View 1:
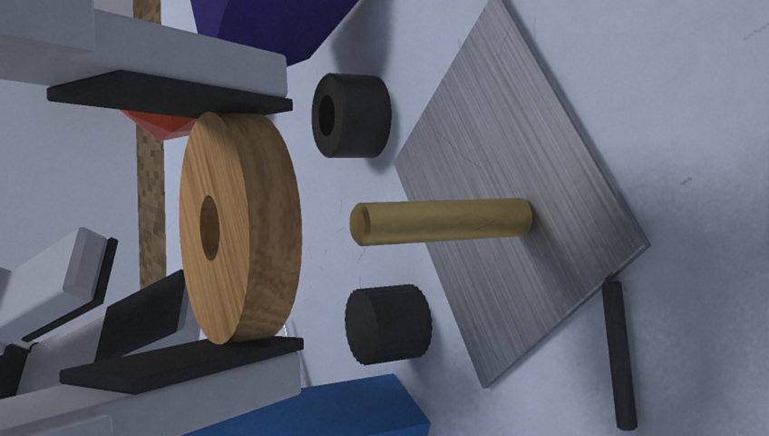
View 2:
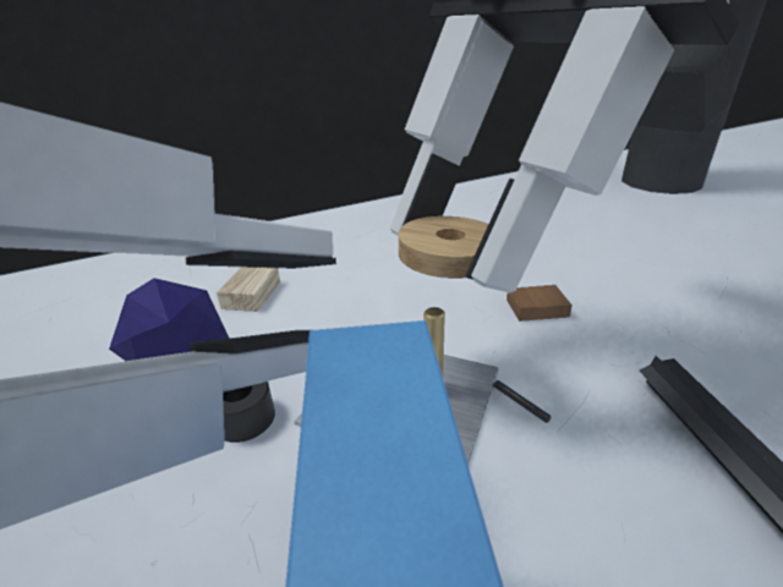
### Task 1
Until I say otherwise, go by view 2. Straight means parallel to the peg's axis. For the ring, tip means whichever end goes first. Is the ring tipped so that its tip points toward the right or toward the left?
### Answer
Its tip points toward the left.
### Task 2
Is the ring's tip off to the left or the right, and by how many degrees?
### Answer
The left, 2°
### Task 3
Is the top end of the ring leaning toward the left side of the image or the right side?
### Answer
Right side
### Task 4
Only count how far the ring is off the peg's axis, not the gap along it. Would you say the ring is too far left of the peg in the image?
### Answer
No
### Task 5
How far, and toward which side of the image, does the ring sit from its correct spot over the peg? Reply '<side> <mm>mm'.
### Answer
right 5.3mm
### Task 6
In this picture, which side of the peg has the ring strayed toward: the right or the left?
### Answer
It has strayed toward the right.
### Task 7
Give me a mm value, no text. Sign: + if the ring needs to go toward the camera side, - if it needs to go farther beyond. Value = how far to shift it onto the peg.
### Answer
5.1
